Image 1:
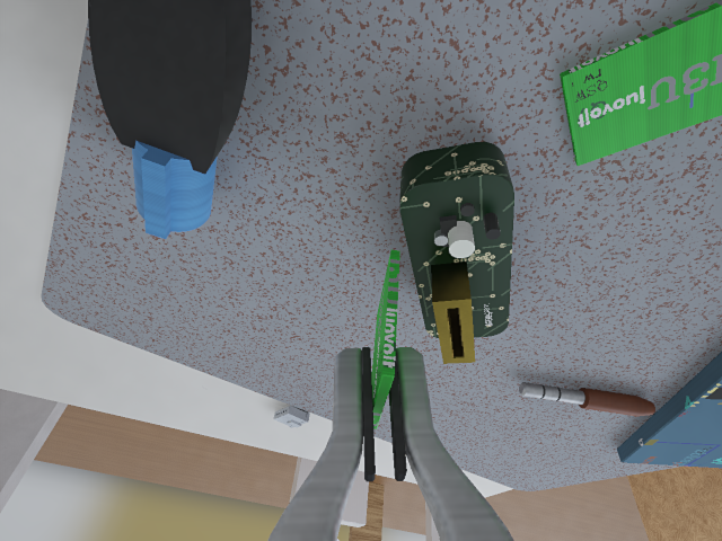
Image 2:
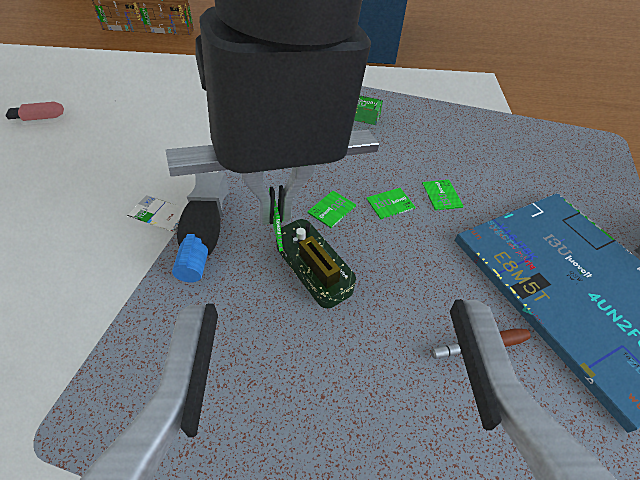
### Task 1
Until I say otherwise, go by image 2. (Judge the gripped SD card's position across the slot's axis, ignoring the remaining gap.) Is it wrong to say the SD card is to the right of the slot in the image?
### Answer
Yes

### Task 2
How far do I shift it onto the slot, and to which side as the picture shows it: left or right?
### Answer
26.4 mm to the right

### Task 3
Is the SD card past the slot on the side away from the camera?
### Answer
Yes

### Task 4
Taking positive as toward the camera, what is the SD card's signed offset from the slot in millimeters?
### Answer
-14.5 mm

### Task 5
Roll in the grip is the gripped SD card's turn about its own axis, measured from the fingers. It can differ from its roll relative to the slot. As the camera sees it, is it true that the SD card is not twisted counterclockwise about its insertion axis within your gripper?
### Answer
Yes

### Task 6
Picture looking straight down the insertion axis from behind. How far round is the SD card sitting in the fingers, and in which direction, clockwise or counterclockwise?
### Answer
6° clockwise

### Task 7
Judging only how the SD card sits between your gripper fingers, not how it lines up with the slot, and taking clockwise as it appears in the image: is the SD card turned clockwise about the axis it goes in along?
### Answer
Yes

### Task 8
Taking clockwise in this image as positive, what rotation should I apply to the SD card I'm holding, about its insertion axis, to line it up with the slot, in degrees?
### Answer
-20°

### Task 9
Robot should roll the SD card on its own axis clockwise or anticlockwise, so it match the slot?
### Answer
anticlockwise

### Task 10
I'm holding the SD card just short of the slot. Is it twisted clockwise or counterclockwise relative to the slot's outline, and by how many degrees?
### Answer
Clockwise, 20 degrees.
